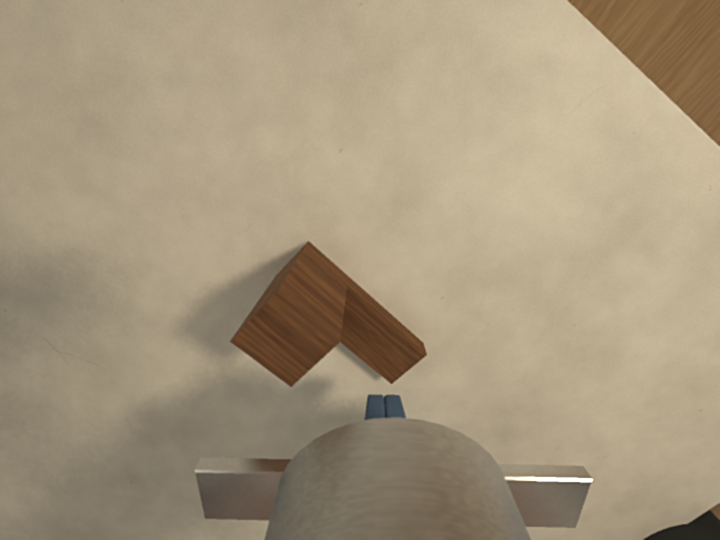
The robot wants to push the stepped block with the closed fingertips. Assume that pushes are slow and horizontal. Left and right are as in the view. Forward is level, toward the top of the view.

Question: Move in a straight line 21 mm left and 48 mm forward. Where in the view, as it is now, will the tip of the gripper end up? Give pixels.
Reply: (337, 313)

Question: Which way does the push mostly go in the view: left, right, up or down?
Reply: up

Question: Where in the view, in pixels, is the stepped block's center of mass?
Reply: (323, 311)

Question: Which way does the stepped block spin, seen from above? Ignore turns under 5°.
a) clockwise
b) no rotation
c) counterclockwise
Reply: c
